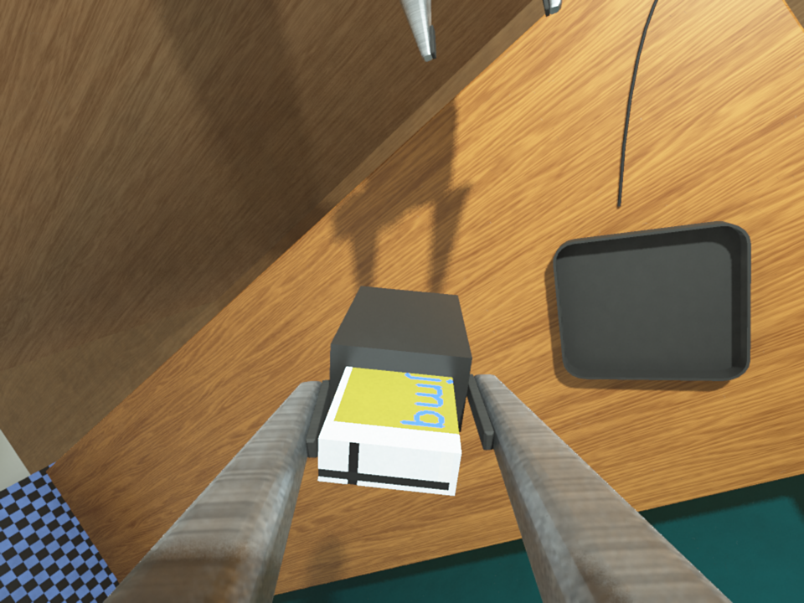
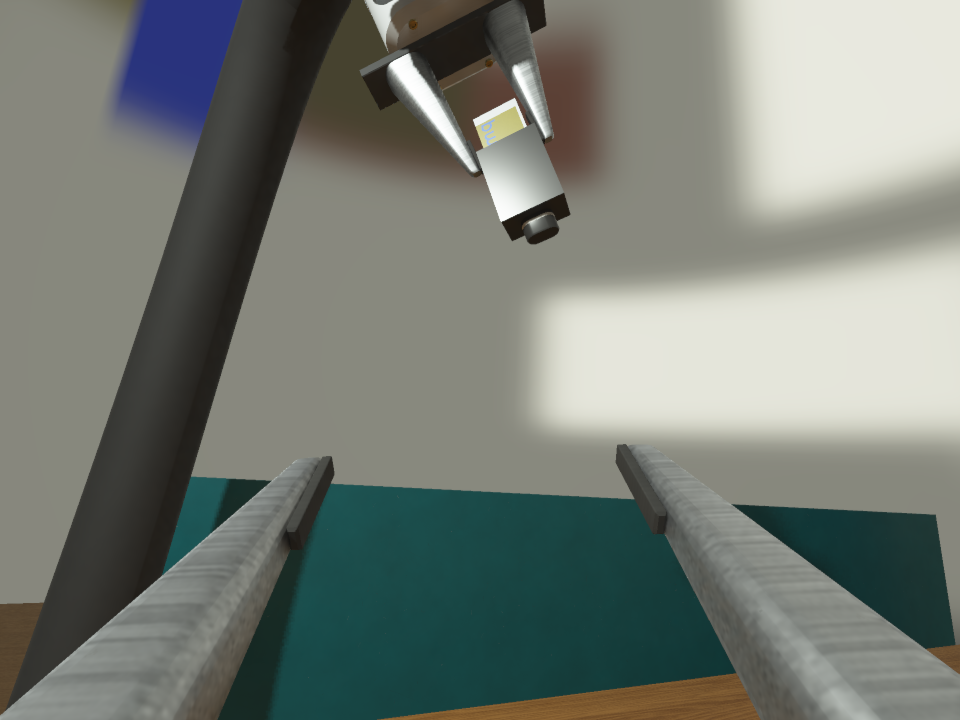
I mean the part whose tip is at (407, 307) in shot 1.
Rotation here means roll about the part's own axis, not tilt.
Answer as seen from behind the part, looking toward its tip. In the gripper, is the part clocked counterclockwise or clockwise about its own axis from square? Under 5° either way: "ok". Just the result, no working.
Clockwise

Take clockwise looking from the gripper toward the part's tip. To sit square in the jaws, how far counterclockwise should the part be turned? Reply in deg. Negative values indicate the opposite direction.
+6.4
